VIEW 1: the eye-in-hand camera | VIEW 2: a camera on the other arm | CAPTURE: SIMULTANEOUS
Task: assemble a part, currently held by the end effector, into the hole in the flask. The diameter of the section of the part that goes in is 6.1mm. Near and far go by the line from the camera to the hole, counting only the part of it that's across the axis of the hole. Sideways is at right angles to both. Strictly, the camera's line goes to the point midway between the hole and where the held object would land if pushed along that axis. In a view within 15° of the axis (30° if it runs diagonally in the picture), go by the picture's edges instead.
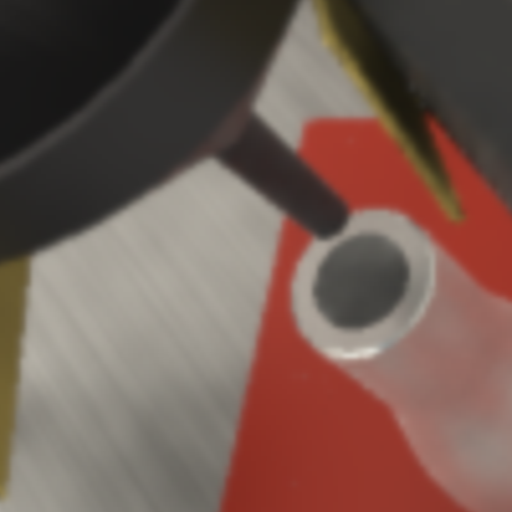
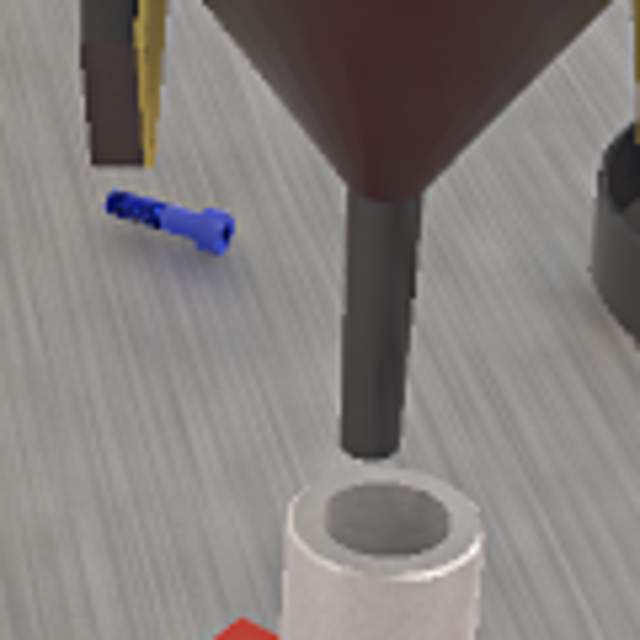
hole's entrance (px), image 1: (360, 280)
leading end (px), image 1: (327, 217)
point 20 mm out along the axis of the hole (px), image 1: (265, 198)
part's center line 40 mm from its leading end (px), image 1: (120, 34)
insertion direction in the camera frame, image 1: [0.54, 0.47, 0.70]
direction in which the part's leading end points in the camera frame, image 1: [0.52, 0.45, 0.73]
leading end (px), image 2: (369, 444)
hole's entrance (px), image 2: (386, 519)
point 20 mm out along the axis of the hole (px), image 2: (402, 306)
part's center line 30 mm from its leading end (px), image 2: (390, 98)
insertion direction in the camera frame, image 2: [-0.08, 0.91, 0.41]
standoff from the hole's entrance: 8.7 mm
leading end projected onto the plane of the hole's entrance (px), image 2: (363, 535)
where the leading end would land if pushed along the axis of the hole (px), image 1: (366, 252)
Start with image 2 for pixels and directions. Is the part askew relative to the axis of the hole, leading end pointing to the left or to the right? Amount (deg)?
right, 1°
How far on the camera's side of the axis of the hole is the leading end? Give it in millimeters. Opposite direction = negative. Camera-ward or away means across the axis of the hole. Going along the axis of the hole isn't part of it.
2.6
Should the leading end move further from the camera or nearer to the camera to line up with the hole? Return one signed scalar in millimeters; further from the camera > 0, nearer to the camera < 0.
2.6
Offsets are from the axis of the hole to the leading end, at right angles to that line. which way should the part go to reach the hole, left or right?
right
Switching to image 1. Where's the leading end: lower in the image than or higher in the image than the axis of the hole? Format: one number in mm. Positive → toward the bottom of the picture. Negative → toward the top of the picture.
-2.6
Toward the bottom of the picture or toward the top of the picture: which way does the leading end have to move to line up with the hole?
down
